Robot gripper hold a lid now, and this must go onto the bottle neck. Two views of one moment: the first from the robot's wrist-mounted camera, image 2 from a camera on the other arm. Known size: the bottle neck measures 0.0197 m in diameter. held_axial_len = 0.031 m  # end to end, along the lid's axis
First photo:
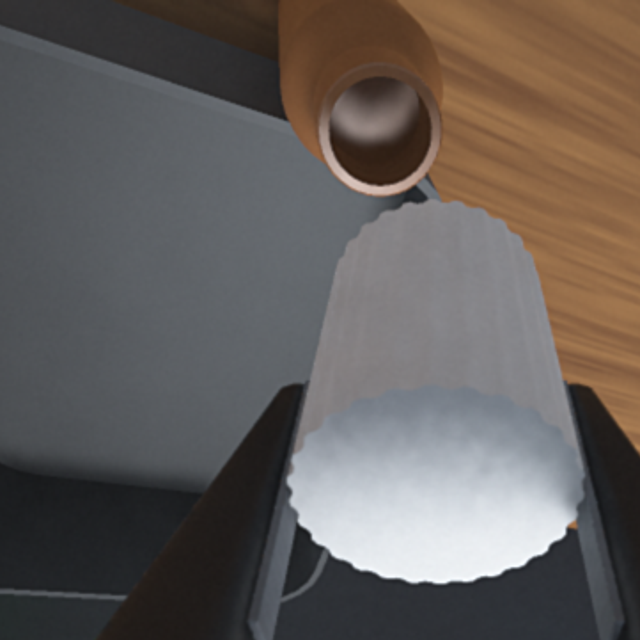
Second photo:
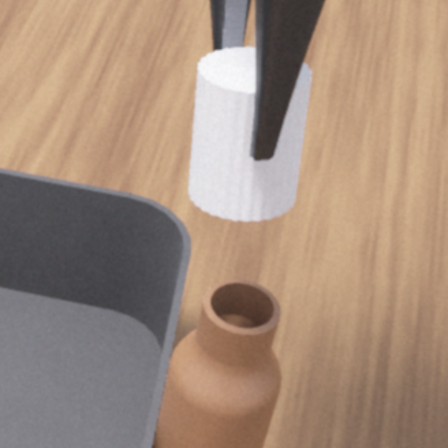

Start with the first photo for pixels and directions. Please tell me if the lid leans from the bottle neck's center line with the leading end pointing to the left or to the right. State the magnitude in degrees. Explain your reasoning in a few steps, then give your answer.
Leading end at (436, 299)
30 mm back along its center line: (436, 490)
If it were straight, that would be at (504, 478)
The difference has a component of 67.8 px to the left
At about 11.97 px/mm, that's 67.8 / 11.97 = 5.7 mm
Its back end leans asin(5.7 / 30) = 11° that way, so its leading end points to the right
=> Right, 11 deg
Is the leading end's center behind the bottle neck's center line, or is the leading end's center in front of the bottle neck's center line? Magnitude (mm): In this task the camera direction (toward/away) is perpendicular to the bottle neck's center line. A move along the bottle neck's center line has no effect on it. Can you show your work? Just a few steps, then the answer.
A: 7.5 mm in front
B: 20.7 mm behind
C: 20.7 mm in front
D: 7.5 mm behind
The first photo: leading end at (436, 299), bottle neck at (381, 134)
The second photo: leading end at (241, 194), bottle neck at (242, 305)
Let g be the gap along the axis, d the offset away from the first photo's camera, and s the offset to the right in the first photo
s ≈ -1.2 mm
In the first photo it looks 18.7 mm out along the axis: 0.3 g + 0.95 d + 0.02 s = 18.7
In the second photo it looks 24.7 mm out along the axis: 0.72 g - 0.48 d - 0.5 s = 24.7
Solving: g = 38.5 mm, d = 7.5 mm
=> D
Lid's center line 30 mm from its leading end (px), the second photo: (254, 73)
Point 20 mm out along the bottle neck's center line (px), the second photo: (256, 247)
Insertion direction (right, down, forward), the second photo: [-0.05, 0.72, 0.69]
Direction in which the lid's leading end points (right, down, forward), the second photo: [0.00, 0.84, 0.55]
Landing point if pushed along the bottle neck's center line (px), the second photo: (214, 310)
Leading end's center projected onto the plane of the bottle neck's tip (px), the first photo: (391, 182)
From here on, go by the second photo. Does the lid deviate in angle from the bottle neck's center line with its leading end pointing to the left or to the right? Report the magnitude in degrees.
Right, 6 deg
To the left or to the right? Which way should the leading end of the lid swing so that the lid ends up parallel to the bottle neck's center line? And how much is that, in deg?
Left, 6 deg
